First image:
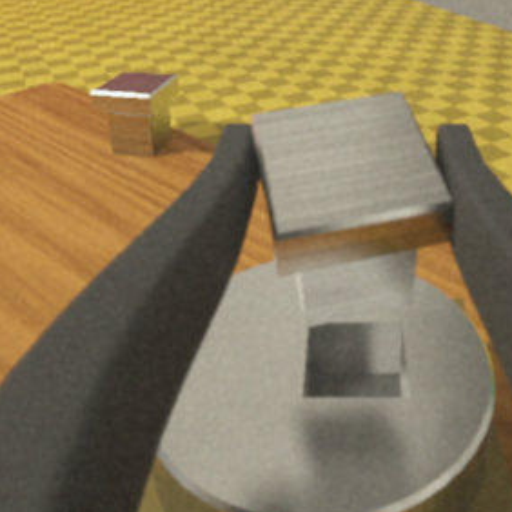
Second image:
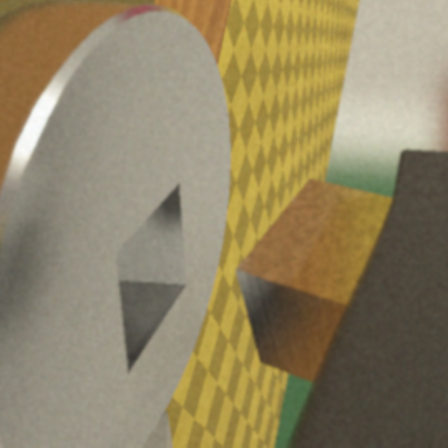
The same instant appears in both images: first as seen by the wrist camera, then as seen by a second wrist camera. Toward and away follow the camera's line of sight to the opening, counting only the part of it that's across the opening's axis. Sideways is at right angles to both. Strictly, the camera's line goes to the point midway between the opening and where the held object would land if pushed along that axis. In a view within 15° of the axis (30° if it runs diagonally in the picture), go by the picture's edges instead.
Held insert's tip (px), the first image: (346, 270)
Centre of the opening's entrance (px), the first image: (355, 357)
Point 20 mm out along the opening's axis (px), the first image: (356, 290)
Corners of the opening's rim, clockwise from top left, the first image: (308, 322), (401, 322), (410, 397), (302, 397)
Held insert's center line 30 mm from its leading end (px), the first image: (346, 183)
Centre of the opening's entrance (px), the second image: (155, 271)
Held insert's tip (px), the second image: (285, 266)
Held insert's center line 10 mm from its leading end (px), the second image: (331, 280)
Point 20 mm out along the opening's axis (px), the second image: (258, 277)
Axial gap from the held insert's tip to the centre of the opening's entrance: 25 mm
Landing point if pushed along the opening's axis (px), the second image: (156, 258)
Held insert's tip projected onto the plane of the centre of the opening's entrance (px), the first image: (346, 354)

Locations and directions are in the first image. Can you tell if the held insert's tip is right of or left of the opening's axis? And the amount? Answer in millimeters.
Left, 2 mm

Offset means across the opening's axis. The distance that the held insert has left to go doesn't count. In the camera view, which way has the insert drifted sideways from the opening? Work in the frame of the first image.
To the left

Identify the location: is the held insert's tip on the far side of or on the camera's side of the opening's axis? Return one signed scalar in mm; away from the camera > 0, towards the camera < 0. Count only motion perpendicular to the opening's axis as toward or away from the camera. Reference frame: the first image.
1

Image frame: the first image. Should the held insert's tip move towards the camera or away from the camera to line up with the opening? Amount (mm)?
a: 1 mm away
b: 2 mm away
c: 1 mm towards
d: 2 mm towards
c

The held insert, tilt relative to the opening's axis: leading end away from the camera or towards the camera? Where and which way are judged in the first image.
Away

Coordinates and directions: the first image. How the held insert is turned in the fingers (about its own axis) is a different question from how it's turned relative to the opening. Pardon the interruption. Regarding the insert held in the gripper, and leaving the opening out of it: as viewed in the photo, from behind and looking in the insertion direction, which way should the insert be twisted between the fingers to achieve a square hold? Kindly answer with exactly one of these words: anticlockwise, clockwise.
clockwise

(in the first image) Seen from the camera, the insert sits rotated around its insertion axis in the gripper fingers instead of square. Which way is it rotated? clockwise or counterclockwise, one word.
counterclockwise

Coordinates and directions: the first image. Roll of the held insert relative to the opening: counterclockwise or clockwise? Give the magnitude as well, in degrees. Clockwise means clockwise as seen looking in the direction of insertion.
Counterclockwise, 13°

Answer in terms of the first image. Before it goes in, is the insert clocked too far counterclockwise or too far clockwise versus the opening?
counterclockwise

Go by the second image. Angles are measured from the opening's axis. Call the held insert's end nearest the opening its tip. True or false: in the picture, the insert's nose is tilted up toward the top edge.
True

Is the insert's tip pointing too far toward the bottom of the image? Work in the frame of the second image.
No

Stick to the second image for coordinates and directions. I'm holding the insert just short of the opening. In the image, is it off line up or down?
up

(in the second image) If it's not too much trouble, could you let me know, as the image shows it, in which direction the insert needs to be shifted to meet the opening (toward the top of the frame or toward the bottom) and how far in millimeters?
Toward the bottom of the frame, 2 mm
